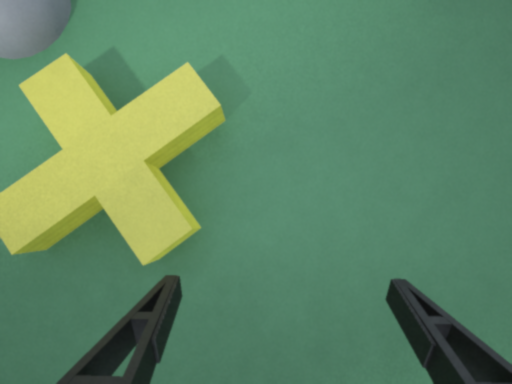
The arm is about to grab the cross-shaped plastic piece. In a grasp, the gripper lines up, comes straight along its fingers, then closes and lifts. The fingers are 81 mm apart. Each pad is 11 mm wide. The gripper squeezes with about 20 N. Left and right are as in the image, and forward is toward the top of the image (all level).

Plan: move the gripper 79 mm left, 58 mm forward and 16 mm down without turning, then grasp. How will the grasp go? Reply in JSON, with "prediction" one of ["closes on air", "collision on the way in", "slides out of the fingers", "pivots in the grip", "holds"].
{"prediction": "holds"}
